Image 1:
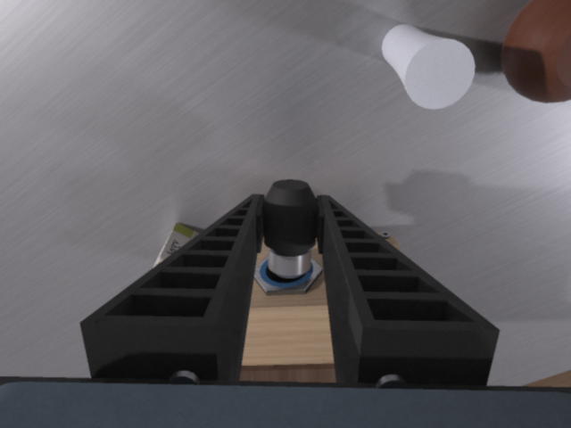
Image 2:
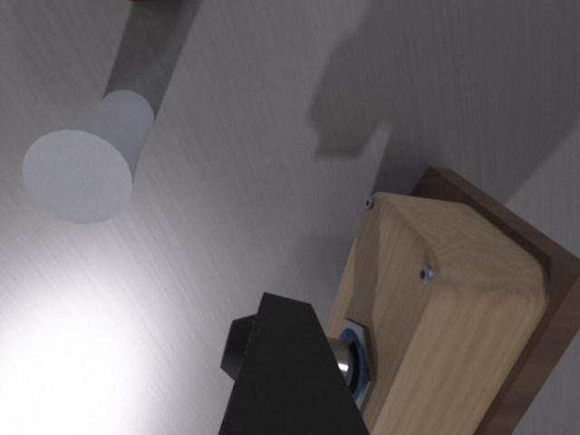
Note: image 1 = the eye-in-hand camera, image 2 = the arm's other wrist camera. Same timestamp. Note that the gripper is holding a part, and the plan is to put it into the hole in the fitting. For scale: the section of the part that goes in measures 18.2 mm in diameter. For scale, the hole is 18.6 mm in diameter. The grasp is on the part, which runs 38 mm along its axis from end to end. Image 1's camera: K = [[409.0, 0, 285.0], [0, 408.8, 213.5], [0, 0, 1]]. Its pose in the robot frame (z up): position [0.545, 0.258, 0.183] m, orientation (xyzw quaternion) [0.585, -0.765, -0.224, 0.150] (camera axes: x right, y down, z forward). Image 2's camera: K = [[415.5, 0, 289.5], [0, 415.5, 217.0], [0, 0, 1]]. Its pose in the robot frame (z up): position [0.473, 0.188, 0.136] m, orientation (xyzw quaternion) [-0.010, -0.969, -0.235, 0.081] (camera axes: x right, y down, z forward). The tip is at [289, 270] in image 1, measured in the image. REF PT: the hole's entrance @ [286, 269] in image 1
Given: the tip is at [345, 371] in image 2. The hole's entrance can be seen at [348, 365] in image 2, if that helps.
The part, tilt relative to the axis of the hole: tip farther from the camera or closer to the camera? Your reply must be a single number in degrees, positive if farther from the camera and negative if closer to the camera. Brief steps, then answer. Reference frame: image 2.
If it were straight, the part would be seen about 68° from end-on
It's seen about 71° from end-on
Its back end leans 71 - 68 = 3° farther from the camera, so its tip points closer to the camera
Answer: -3
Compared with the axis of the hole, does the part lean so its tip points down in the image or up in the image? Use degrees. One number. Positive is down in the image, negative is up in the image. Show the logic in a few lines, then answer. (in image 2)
Tip at [345, 371]
30 mm back along its center line: [253, 349]
If it were straight, that would be at [251, 368]
The difference has a component of 19.2 px up in the image
At about 3.5 px/mm, that's 19.2 / 3.5 = 5.5 mm
Its back end leans asin(5.5 / 30) = 11° that way, so its tip points down in the image
Answer: 11
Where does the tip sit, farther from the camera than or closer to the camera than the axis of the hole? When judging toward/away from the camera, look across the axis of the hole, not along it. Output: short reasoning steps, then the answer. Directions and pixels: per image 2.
Image 2: tip at [345, 371], hole at [348, 365]
Image 1: tip at [289, 270], hole at [286, 269]
Let g be the gap along the axis, d the offset away from image 2's camera, and s the offset downward in image 2
s ≈ 1.9 mm
In image 2 it looks 0.8 mm out along the axis: 0.92 g + 0.39 d = 0.8
In image 1 it looks 1.2 mm across the axis (right is positive): -0.65 d - 0.76 s = 1.2
Solving: g = 2.6 mm, d = -4.1 mm
Answer: Closer
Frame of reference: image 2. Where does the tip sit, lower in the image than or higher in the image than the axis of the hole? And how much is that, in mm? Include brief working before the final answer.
Tip at [345, 371], hole at [348, 365]
Gap along the axis ≈ 2.6 mm
Pushed straight in, it lands at [353, 371]
Its miss has a component of 6.3 px down in the image
Scale that way ≈ 3.31 px/mm
Offset = 6.3 / 3.31 = 1.9 mm
Answer: 1.9 mm lower
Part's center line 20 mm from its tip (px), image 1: [290, 227]
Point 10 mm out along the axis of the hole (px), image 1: [284, 251]
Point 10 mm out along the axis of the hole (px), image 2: [319, 364]
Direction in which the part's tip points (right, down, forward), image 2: [0.96, 0.26, 0.12]
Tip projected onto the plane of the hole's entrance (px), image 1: [289, 275]
